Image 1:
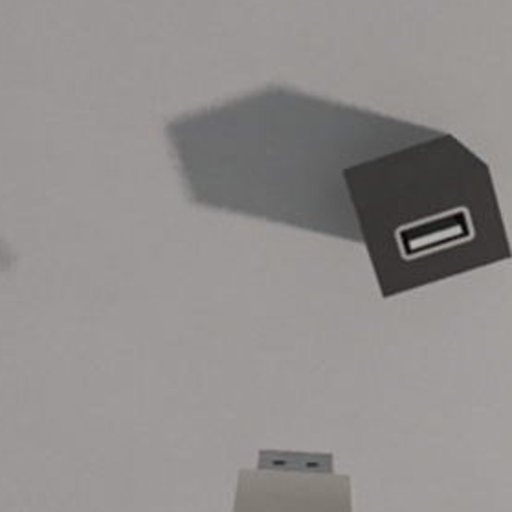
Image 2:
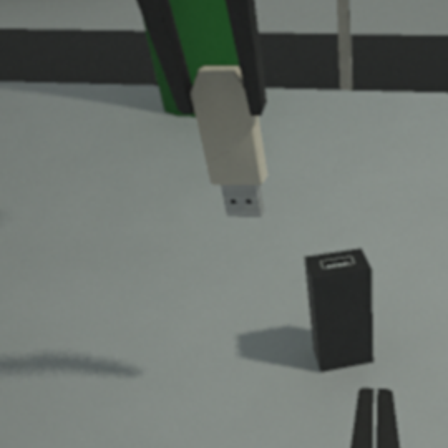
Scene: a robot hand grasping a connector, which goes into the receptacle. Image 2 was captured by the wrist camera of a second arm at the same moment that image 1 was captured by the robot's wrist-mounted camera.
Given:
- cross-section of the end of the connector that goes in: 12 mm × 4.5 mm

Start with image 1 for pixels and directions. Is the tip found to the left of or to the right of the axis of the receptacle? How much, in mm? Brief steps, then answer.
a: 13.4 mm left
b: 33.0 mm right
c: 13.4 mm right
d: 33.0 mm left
Tip at (295, 463), receptacle at (434, 233)
Gap along the axis ≈ 37.0 mm
Pushed straight in, it lands at (293, 391)
Its miss has a component of 175.8 px to the left
Scale that way ≈ 5.33 px/mm
Offset = 175.8 / 5.33 = 33.0 mm
Final answer: d
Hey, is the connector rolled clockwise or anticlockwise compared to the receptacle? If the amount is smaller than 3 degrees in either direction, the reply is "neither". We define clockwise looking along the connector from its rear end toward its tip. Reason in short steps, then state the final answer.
Across its tip, its midline runs from (258, 461) to (331, 465)
Matched to the receptacle, that would run from (260, 473) to (330, 453)
So it's rolled about 22° clockwise
Final answer: Clockwise
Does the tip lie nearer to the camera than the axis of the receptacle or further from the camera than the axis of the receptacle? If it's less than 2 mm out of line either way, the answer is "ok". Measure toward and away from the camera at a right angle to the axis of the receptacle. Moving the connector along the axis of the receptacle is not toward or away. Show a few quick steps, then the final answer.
Image 1: tip at (295, 463), receptacle at (434, 233)
Image 2: tip at (246, 214), receptacle at (337, 262)
Let g be the gap along the axis, d the offset away from image 1's camera, and s the offset to the right in image 1
s ≈ -33.0 mm
In image 1 it looks 18.8 mm out along the axis: 0.23 g + 0.92 d + 0.32 s = 18.8
In image 2 it looks 17.8 mm out along the axis: 0.86 g - 0.51 d + 0.07 s = 17.8
Solving: g = 36.8 mm, d = 22.7 mm
Final answer: Further
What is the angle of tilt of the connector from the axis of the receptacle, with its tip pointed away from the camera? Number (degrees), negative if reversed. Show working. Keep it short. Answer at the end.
If it were straight, the connector would be seen about 22° from end-on
It's seen about 22° from end-on
Its rear end leans 22 - 22 = 0°
Final answer: 0
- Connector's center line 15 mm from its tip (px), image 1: (293, 500)
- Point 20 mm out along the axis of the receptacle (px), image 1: (449, 256)
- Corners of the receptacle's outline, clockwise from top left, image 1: (398, 231), (463, 210), (470, 235), (406, 256)
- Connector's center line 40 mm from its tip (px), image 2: (222, 91)
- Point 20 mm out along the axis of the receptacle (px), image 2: (334, 218)
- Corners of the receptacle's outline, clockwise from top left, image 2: (321, 261), (350, 257), (353, 263), (323, 267)
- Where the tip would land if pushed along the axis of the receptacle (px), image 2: (260, 303)
